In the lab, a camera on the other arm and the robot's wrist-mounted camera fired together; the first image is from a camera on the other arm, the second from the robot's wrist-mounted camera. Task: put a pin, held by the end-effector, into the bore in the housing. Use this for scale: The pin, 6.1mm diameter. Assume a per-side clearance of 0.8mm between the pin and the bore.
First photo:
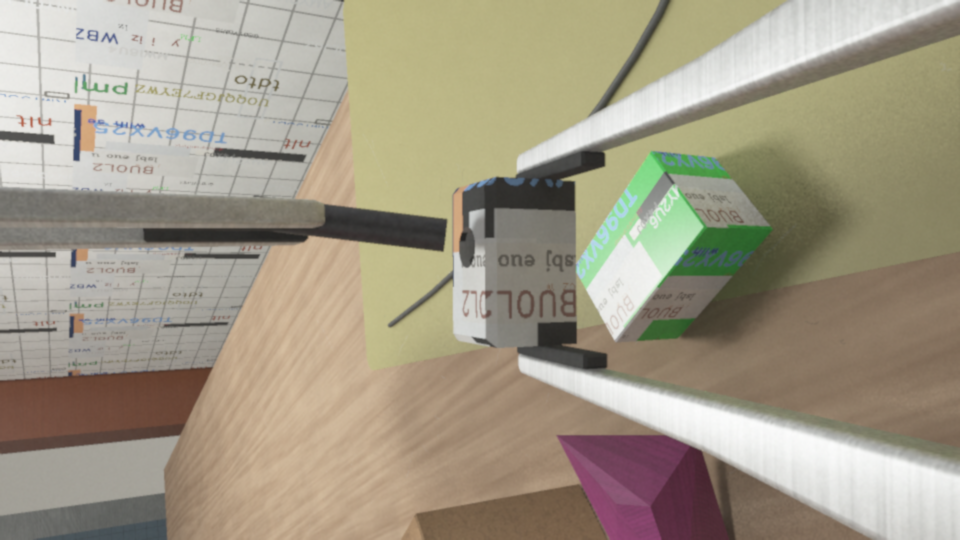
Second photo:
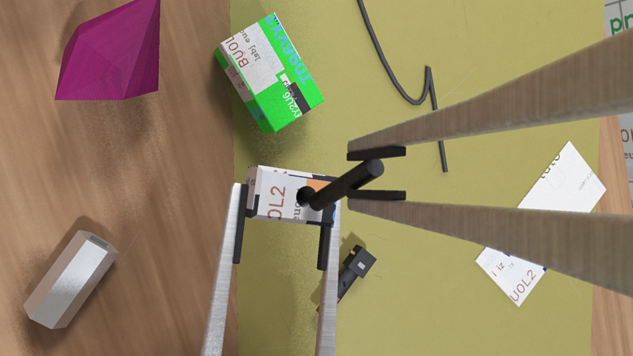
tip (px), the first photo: (445, 235)
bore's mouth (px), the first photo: (466, 247)
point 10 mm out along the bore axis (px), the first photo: (416, 246)
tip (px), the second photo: (316, 202)
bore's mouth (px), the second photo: (306, 197)
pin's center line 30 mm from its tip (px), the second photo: (366, 172)
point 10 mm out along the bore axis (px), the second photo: (316, 197)
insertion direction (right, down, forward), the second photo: [-0.34, 0.01, 0.94]
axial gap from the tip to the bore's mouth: 5 mm
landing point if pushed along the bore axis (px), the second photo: (311, 202)
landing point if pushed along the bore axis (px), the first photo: (470, 235)
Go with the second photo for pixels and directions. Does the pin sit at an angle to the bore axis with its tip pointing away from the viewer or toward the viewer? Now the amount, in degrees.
toward, 8°
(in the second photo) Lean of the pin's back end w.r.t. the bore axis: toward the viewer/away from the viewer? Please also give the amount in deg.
away, 8°
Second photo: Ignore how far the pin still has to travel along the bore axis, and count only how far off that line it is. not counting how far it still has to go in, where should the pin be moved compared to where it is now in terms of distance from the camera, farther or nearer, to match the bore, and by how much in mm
nearer, 2 mm
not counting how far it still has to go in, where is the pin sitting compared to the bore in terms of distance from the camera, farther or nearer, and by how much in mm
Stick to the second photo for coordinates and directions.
farther, 2 mm
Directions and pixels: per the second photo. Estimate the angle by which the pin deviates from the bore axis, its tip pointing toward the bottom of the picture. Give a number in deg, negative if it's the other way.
20
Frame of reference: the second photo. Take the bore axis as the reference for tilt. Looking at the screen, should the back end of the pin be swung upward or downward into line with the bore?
downward
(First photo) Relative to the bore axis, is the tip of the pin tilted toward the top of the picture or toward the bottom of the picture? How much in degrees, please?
down, 6°
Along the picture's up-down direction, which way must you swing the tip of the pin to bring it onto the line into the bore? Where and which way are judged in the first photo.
Upward
